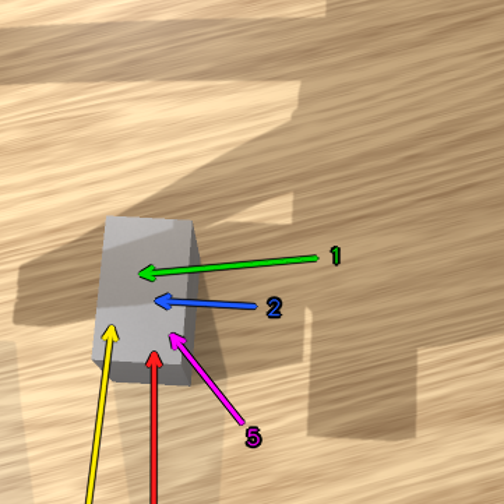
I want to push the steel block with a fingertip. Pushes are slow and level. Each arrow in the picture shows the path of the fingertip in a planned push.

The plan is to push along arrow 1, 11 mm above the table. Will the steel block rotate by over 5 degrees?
Yes.
